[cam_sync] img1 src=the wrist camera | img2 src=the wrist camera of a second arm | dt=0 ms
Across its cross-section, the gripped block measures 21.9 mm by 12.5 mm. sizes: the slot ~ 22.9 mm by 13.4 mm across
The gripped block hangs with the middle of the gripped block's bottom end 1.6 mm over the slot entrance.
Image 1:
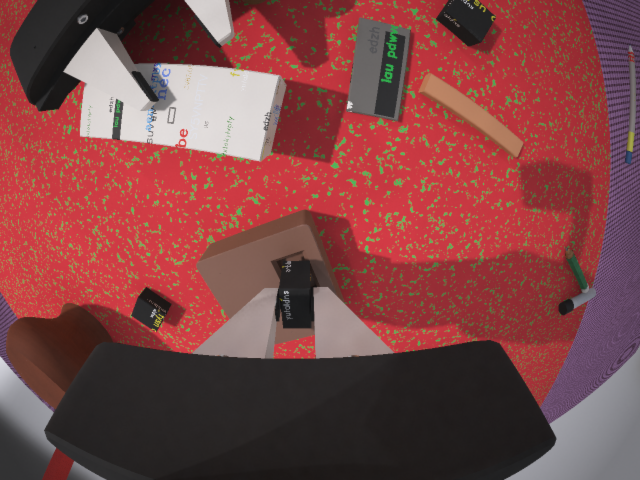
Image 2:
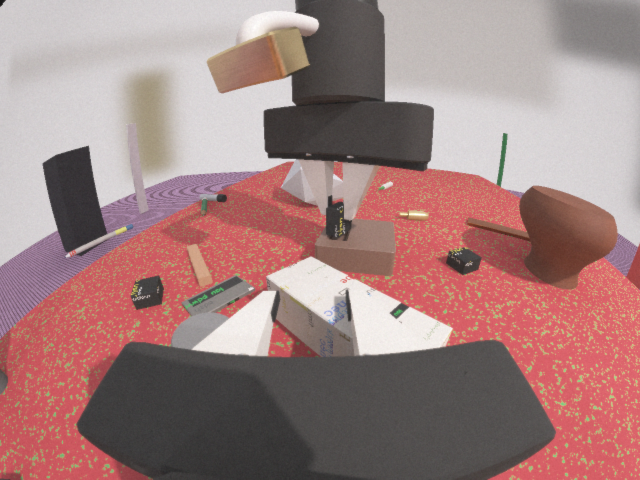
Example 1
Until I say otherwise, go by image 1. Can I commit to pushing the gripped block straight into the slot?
Not yet. Turn the gripped block 19 degrees counterclockwise, as seen from its back end. Then slide it straight in.
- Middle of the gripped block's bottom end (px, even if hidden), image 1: x=297, y=279
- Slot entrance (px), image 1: x=297, y=278
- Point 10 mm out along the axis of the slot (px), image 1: x=297, y=289
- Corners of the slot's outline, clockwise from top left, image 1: x=275, y=263, x=302, y=254, x=318, y=291, x=293, y=298
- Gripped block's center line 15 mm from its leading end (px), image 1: x=296, y=298
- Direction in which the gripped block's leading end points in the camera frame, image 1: [-0.02, -0.43, 0.90]
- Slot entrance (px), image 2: x=339, y=233
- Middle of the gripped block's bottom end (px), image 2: x=339, y=231
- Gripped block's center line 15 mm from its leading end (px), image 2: x=339, y=215
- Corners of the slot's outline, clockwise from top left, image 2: x=333, y=228, x=348, y=229, x=344, y=239, x=328, y=238
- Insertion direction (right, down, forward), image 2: [0.00, 0.89, 0.45]
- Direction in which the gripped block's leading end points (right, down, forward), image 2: [0.00, 0.89, 0.45]
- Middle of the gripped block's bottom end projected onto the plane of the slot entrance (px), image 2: x=339, y=233
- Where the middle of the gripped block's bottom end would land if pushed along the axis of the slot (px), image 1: x=297, y=278
